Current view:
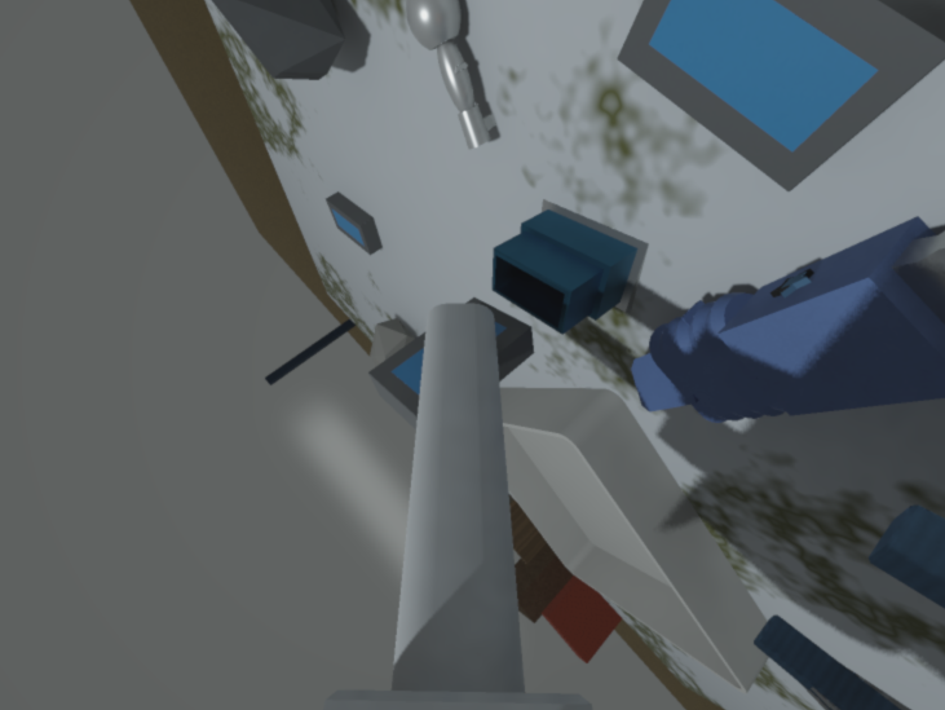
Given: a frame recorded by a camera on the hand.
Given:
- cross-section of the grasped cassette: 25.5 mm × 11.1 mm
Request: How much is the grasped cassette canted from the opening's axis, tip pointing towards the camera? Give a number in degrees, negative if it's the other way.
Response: +4.4

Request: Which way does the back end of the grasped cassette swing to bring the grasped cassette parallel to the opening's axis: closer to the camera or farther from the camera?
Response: Closer

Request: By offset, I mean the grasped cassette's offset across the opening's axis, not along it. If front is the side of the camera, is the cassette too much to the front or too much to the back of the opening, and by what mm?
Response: Too much to the back, 8 mm.

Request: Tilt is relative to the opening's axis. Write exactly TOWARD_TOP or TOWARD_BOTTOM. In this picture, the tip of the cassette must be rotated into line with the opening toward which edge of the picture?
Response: TOWARD_BOTTOM

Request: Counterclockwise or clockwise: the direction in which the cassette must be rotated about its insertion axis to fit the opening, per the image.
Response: clockwise

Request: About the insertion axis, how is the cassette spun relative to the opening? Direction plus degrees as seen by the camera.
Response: CCW 7.7°

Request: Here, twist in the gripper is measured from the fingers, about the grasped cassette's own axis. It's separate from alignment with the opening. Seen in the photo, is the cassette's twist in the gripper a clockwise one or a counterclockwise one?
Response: It's a counterclockwise twist.

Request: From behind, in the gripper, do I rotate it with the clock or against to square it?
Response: with

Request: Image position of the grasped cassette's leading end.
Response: (503, 323)

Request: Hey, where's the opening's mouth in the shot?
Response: (526, 291)

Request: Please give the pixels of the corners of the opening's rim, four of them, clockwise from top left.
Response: (495, 255), (564, 294), (558, 328), (494, 288)

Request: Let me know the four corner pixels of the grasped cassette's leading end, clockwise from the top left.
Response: (474, 296), (532, 326), (534, 352), (479, 321)

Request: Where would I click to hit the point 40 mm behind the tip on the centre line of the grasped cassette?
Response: (407, 398)

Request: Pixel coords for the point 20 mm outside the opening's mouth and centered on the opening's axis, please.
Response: (480, 320)

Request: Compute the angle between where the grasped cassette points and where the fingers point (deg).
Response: 48.3°

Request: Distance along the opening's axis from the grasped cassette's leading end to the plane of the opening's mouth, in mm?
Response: 8 mm

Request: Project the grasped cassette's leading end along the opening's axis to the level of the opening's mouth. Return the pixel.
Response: (521, 311)

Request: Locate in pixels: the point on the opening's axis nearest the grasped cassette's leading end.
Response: (507, 303)
